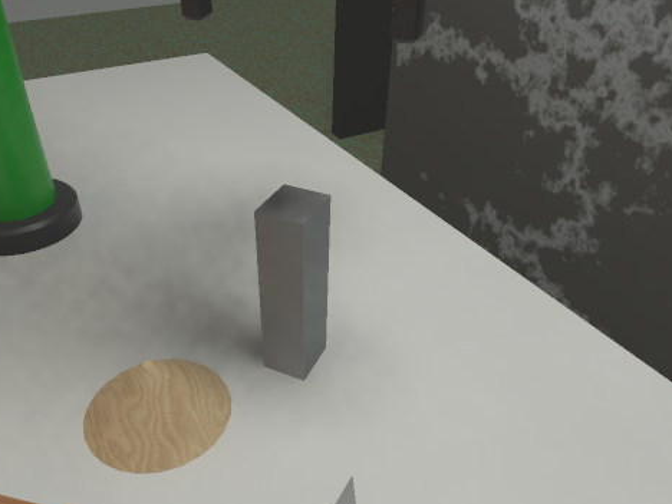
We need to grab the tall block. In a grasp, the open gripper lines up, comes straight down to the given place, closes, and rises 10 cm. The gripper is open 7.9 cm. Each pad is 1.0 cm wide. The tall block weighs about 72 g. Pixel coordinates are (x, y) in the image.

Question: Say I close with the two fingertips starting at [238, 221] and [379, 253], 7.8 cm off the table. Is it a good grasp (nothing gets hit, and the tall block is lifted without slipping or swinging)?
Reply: Yes.
